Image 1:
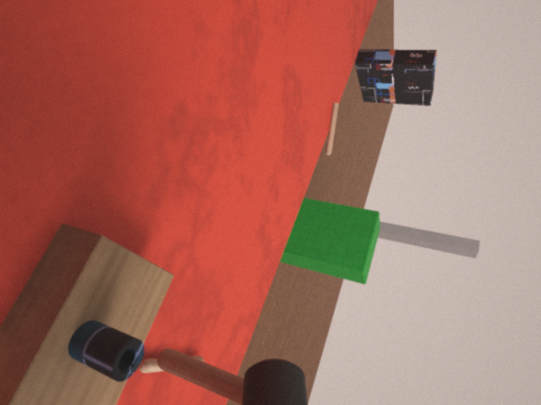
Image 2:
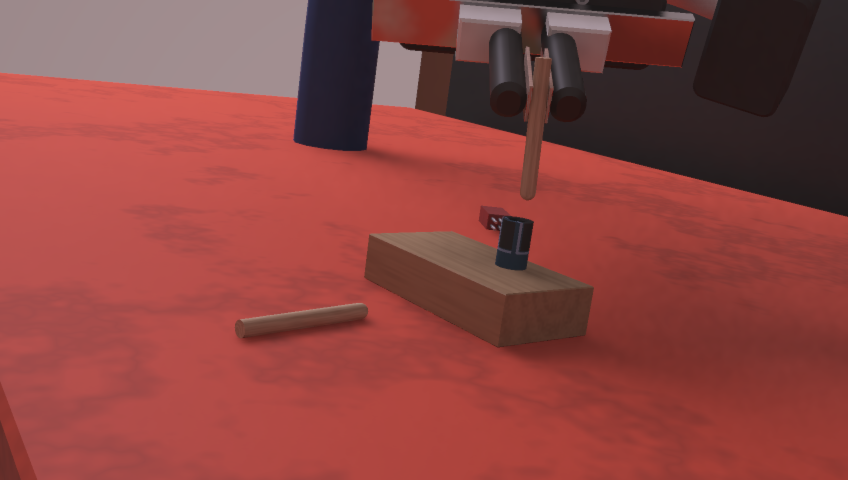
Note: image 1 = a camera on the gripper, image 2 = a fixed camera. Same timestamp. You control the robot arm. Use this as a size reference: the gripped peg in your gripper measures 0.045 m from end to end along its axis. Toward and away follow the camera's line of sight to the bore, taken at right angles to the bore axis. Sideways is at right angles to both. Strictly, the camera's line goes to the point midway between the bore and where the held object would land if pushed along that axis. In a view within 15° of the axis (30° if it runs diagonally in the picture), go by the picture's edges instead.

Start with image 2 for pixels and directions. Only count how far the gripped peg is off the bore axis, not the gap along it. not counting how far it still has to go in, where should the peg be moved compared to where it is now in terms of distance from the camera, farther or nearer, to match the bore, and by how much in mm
farther, 3.2 mm

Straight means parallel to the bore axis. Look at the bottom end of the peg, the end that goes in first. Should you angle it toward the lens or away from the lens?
toward

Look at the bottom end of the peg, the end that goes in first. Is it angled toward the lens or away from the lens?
away

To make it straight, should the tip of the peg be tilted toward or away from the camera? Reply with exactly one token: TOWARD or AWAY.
TOWARD

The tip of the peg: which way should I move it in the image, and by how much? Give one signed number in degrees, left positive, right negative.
2.2°

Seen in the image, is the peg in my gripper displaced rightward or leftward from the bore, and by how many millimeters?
Rightward, 1.9 mm

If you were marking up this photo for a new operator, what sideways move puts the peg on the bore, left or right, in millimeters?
Left, 1.9 mm
